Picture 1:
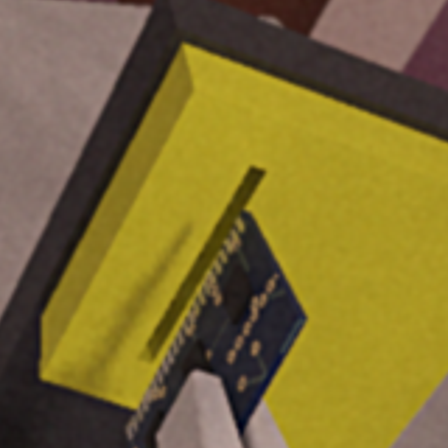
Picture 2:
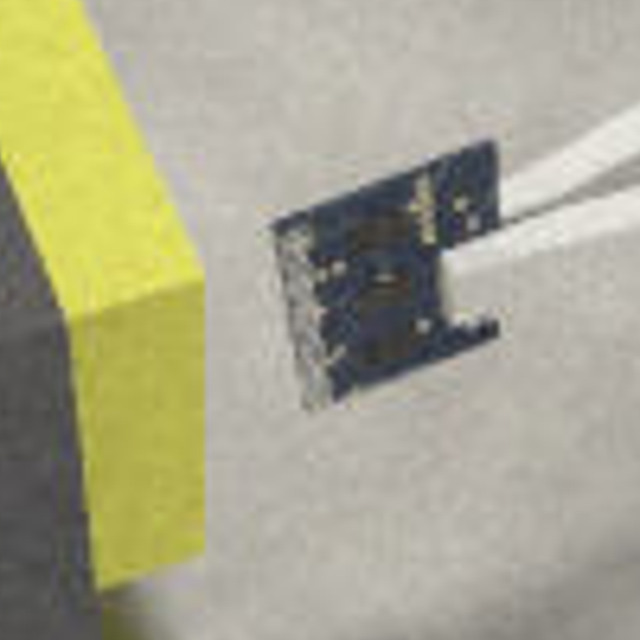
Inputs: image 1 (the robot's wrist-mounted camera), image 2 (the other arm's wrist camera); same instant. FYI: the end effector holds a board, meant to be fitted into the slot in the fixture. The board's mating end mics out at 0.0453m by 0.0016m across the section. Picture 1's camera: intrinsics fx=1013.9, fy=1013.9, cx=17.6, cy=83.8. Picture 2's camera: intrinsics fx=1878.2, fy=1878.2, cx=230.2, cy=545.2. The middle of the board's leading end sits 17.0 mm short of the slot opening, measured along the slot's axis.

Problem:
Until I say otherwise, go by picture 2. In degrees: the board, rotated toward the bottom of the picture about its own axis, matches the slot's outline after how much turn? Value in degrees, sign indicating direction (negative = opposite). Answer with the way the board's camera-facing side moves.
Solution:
1
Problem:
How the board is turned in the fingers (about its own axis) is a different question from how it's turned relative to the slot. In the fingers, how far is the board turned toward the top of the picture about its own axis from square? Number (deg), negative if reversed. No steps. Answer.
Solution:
0
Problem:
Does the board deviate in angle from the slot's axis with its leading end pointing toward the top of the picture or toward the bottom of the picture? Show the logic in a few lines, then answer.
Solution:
Leading end at (290, 325)
20 mm back along its center line: (421, 274)
If it were straight, that would be at (421, 286)
The difference has a component of 12.1 px toward the top of the picture
At about 7.12 px/mm, that's 12.1 / 7.12 = 1.7 mm
Its rear end leans asin(1.7 / 20) = 5° that way, so its leading end points toward the bottom of the picture
=> Down
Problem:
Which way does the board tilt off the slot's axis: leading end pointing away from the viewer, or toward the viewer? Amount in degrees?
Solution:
Away, 7°
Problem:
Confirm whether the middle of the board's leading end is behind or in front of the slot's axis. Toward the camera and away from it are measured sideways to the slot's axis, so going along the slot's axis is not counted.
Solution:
In front
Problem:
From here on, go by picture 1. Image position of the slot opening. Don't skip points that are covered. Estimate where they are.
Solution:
(198, 270)
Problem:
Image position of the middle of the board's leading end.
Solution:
(186, 324)
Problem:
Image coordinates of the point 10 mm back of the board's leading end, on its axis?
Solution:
(197, 360)
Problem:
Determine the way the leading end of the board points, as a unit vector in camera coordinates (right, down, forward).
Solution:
[-0.02, -0.33, 0.95]
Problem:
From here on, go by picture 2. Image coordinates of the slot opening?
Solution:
(164, 333)
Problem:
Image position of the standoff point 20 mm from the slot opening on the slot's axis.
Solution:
(298, 294)
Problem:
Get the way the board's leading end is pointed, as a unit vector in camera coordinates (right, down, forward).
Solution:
[-0.93, 0.37, -0.05]
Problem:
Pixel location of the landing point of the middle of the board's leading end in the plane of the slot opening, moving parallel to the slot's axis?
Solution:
(175, 359)
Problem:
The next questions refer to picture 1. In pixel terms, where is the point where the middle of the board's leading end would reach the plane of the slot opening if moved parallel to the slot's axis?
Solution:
(175, 262)
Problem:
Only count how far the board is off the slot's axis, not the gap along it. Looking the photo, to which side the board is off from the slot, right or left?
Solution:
Left
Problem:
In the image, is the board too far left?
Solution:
Yes
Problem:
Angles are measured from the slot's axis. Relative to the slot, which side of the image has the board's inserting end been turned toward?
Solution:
Left
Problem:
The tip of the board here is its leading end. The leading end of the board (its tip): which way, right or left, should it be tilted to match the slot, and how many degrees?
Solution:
Right, 5°
